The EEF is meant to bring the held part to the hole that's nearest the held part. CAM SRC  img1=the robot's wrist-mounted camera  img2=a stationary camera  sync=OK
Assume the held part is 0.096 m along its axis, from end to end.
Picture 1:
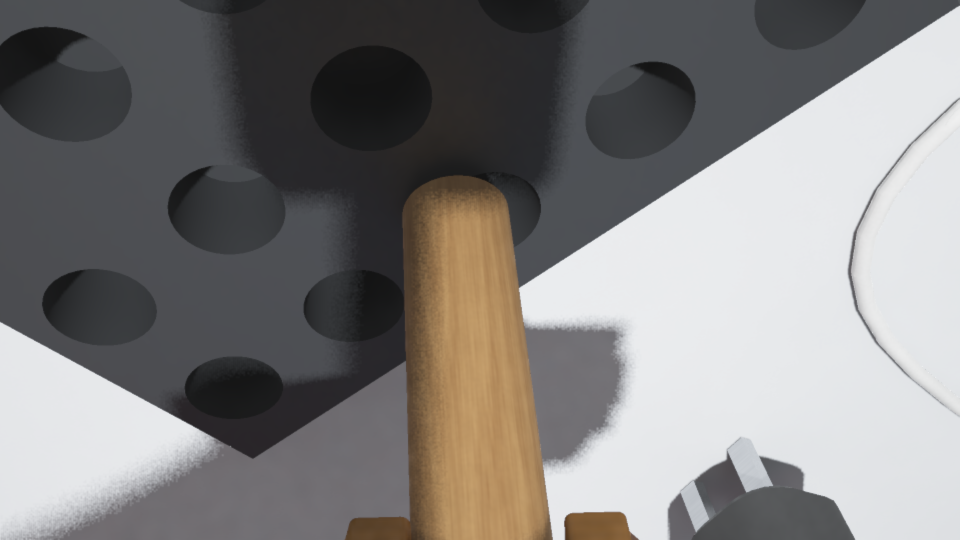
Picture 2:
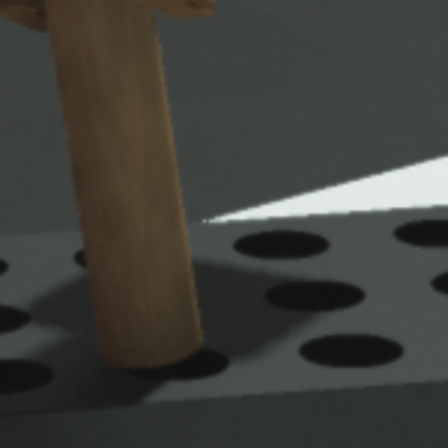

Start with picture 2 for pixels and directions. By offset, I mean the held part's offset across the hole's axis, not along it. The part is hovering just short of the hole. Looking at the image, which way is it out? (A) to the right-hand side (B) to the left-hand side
B

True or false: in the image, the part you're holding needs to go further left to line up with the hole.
False

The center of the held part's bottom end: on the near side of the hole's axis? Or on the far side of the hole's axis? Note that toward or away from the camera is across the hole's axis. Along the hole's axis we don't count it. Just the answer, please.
far side

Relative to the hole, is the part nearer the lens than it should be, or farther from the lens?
Farther

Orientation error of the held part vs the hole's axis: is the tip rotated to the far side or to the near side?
far side

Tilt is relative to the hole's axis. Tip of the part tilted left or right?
Right

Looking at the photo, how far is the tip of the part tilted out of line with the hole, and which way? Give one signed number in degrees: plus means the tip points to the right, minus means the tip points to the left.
8°
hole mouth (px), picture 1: [488, 215]
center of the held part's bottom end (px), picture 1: [455, 214]
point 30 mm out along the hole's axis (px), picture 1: [523, 338]
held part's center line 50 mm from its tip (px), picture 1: [476, 476]
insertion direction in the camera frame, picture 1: [-0.16, -0.67, 0.73]
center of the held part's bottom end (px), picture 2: [151, 347]
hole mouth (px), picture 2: [176, 363]
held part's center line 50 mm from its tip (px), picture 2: [111, 87]
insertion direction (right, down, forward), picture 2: [0.06, 0.91, 0.41]
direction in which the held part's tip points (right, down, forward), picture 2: [0.20, 0.88, 0.44]
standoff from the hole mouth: 0.15 cm
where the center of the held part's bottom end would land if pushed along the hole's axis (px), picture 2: [151, 355]
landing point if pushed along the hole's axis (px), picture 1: [454, 209]
